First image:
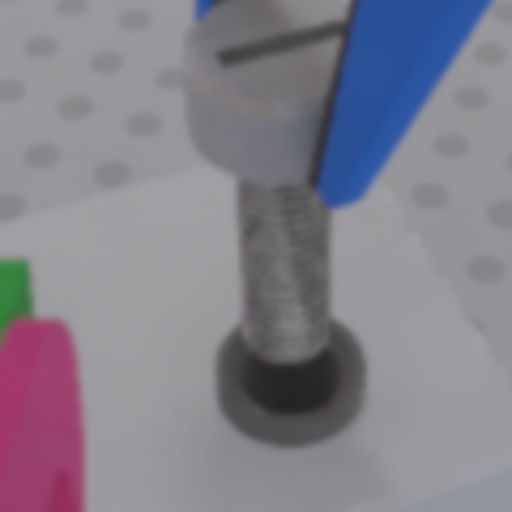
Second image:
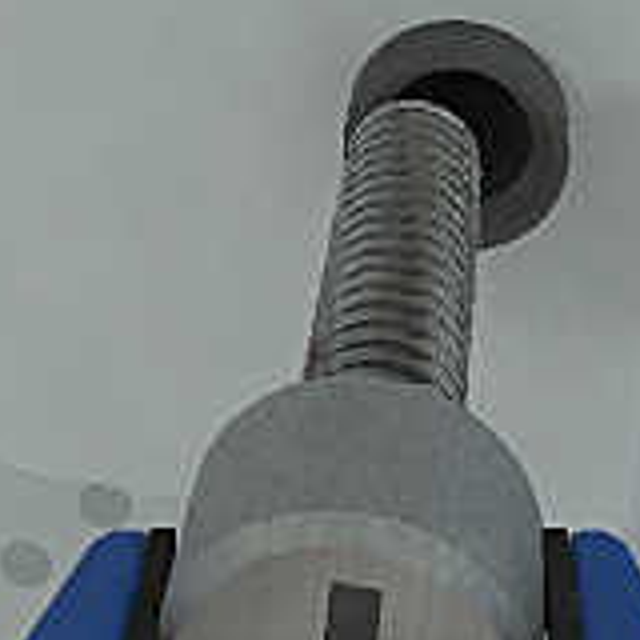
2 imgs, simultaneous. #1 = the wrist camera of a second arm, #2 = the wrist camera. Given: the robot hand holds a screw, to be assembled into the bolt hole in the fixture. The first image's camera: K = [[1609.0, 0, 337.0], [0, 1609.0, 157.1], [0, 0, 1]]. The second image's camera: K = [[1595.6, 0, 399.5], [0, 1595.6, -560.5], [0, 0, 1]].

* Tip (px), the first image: [285, 330]
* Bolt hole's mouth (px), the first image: [290, 365]
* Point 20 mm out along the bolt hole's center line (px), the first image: [290, 263]
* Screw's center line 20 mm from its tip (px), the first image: [285, 226]
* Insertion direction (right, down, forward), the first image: [-0.02, 0.72, 0.69]
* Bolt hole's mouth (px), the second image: [455, 150]
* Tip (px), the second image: [414, 157]
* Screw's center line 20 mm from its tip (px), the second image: [392, 323]
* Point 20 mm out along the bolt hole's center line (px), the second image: [440, 311]
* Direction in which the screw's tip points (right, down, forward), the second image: [0.09, -0.18, 0.98]
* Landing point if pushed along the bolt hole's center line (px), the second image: [417, 137]
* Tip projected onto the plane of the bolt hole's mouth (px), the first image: [286, 344]
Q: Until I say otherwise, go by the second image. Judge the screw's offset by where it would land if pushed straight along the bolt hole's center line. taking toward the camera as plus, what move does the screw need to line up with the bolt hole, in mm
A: -0.8 mm
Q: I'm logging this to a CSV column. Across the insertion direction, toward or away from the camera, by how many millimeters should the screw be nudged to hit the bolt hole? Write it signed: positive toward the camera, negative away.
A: -0.8
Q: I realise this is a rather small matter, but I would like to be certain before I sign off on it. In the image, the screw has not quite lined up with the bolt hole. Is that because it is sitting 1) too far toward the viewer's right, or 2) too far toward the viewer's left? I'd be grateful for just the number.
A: 2
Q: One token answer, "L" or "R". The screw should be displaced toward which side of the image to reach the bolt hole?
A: R
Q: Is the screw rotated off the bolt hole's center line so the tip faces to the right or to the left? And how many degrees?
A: 0°
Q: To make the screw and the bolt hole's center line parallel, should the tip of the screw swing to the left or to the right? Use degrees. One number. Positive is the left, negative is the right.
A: 0
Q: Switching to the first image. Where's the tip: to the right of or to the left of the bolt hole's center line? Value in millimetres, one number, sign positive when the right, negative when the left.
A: -0.6
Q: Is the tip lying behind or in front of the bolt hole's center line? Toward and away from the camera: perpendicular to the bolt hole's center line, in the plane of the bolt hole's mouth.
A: Behind
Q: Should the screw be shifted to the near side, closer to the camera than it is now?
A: Yes
